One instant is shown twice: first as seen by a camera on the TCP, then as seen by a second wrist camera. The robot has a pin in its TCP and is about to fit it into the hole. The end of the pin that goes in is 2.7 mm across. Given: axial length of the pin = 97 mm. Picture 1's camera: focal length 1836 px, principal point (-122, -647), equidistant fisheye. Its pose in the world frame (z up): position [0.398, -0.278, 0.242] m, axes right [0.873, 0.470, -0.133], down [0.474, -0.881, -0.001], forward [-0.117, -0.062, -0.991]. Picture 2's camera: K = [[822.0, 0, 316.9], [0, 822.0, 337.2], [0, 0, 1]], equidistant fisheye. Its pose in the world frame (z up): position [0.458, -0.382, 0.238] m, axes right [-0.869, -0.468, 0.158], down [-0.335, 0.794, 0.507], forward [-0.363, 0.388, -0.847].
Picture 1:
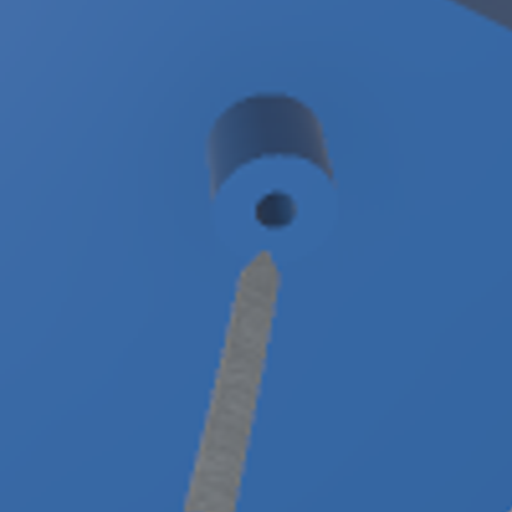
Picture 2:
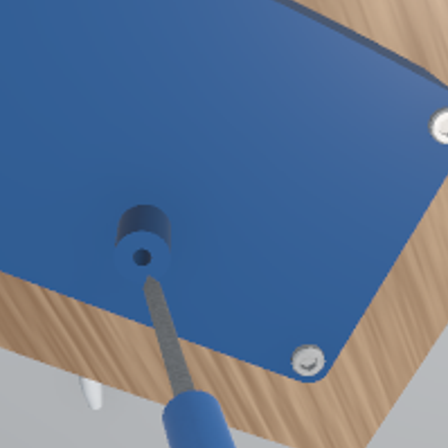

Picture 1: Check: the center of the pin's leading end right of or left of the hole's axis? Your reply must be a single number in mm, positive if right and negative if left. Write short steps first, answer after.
Tip at (265, 252), hole at (275, 210)
Gap along the axis ≈ 7.1 mm
Pushed straight in, it lands at (259, 209)
Its miss has a component of 16.3 px left
Scale that way ≈ 13.44 px/mm
Offset = 16.3 / 13.44 = 1.2 mm
Answer: -1.2
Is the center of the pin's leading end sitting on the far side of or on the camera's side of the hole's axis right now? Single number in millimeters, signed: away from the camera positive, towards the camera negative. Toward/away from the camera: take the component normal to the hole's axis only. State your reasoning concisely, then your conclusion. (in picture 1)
Picture 1: tip at (265, 252), hole at (275, 210)
Picture 2: tip at (148, 276), hole at (142, 257)
Let g be the gap along the axis, d the offset away from picture 1's camera, and s the offset to the right in picture 1
s ≈ -1.2 mm
In picture 1 it looks 2.9 mm out along the axis: 0.45 g + 0.89 d + 0.01 s = 2.9
In picture 2 it looks 2.9 mm out along the axis: 0.42 g - 0.85 d + 0.31 s = 2.9
Solving: g = 7.1 mm, d = -0.3 mm
Answer: -0.3
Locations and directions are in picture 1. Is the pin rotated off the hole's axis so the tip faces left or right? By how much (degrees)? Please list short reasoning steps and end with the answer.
Tip at (265, 252)
30 mm back along its center line: (215, 485)
If it were straight, that would be at (295, 488)
The difference has a component of 79.1 px left
At about 17.82 px/mm, that's 79.1 / 17.82 = 4.4 mm
Its rear end leans asin(4.4 / 30) = 8° that way, so its tip points right
Answer: Right, 8°
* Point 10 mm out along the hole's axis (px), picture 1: (285, 272)
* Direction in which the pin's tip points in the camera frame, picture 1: [0.28, 0.00, 0.96]
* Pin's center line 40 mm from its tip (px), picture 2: (194, 425)
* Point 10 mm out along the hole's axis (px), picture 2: (140, 285)
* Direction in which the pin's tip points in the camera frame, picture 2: [-0.31, -0.49, 0.82]
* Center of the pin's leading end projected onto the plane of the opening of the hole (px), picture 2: (149, 257)
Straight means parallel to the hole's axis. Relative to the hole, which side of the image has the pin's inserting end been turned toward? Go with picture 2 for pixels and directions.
Left
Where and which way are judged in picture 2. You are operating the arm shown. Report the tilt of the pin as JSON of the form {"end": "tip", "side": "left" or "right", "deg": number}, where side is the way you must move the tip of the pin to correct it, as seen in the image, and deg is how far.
{"end": "tip", "side": "right", "deg": 9}
